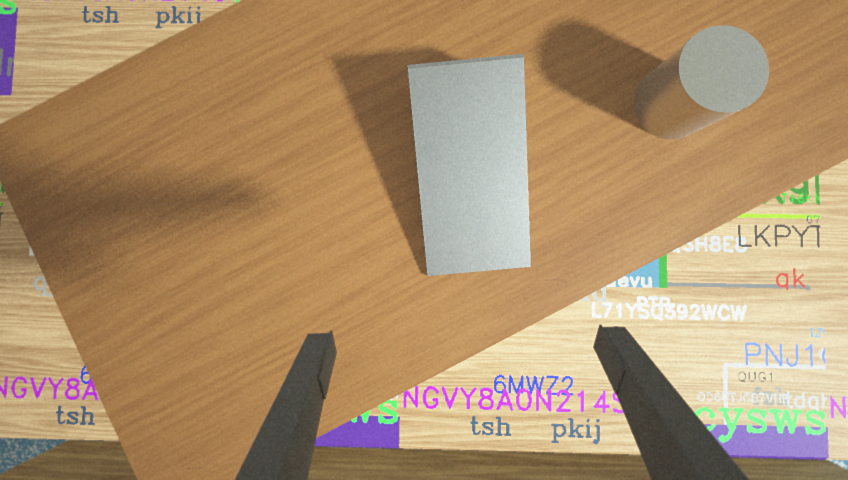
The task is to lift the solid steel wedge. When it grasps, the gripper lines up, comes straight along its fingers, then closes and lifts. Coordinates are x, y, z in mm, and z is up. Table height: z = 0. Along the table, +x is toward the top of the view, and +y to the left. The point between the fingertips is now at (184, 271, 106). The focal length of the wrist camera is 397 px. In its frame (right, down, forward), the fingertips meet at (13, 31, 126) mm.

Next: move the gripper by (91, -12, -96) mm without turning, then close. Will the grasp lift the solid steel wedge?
Yes

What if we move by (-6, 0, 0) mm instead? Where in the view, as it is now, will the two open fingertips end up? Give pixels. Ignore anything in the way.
(334, 359) and (596, 354)

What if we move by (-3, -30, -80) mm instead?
(430, 316) and (591, 312)

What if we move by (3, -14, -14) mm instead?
(382, 326) and (618, 320)
